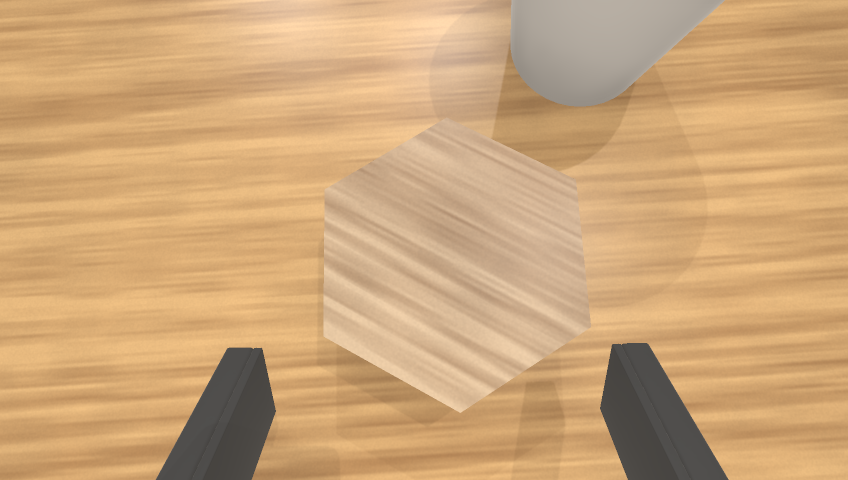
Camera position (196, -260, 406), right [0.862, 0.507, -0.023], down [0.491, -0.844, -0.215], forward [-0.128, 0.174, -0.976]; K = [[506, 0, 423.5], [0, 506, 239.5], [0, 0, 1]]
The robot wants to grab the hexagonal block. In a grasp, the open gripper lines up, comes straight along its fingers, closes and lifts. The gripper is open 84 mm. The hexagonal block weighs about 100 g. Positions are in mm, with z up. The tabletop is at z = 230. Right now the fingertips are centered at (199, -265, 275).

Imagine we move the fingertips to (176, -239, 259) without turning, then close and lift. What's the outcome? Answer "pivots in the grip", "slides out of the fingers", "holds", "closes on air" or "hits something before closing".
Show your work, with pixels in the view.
Open fingertips: (272, 257) and (556, 253)
Their height above the table: 29 mm
Way in: a finger hits the hexagonal block at (590, 321).
Answer: hits something before closing

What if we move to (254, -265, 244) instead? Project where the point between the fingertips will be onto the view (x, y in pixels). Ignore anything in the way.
(595, 469)

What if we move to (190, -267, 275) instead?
(403, 364)
